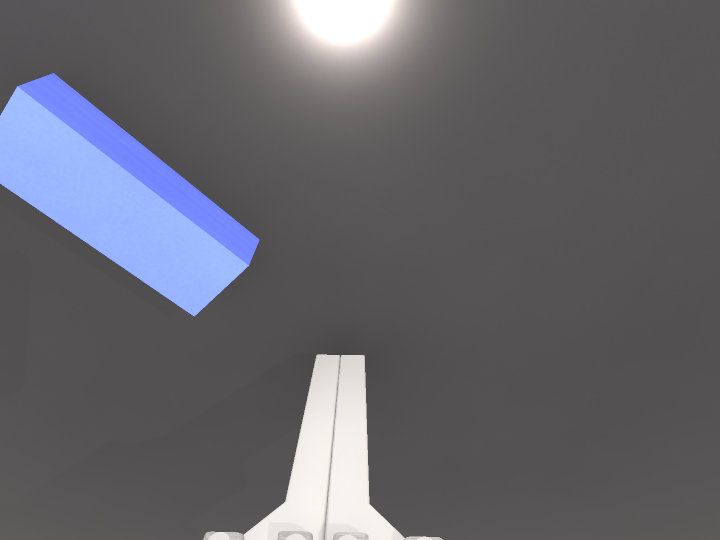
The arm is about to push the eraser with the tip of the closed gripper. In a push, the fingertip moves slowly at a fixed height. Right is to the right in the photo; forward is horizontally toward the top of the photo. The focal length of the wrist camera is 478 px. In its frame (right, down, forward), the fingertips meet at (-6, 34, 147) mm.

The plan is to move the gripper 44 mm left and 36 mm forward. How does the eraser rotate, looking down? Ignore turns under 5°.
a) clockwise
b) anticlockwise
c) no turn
a

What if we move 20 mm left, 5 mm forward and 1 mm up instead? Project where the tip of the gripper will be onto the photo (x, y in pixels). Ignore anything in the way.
(275, 368)
